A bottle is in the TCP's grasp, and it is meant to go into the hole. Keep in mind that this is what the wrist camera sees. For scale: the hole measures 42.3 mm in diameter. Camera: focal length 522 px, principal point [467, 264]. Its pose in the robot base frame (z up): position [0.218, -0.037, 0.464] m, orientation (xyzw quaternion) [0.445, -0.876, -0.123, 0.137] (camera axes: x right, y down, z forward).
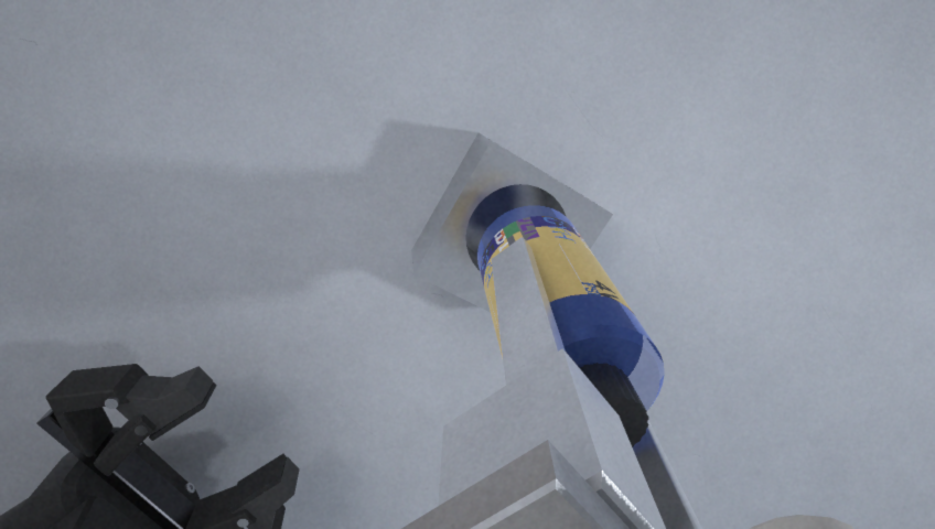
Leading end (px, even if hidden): [527, 251]
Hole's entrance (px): [517, 236]
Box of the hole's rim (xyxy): [466, 184, 568, 284]
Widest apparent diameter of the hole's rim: 105 px
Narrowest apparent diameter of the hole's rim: 97 px
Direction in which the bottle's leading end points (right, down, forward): [-0.11, -0.48, 0.87]
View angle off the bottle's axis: 30 degrees
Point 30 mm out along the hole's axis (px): [536, 260]
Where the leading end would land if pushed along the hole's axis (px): [520, 242]

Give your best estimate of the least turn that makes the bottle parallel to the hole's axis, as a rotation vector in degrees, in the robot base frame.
[6, 7, 0]

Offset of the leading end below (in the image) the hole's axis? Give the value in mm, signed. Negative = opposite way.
3

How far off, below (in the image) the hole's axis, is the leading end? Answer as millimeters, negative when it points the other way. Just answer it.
3

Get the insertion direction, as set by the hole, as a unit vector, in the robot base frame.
[0.00, 0.00, -1.00]

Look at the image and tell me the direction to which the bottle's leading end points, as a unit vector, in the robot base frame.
[0.11, -0.11, -0.99]

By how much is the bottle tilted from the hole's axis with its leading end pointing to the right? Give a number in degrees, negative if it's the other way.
1

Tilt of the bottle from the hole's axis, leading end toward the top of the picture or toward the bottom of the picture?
Up

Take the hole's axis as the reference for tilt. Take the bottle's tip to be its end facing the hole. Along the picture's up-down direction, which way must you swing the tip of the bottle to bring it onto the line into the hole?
Downward

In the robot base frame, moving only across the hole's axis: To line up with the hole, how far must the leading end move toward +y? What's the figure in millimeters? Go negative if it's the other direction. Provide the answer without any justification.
0
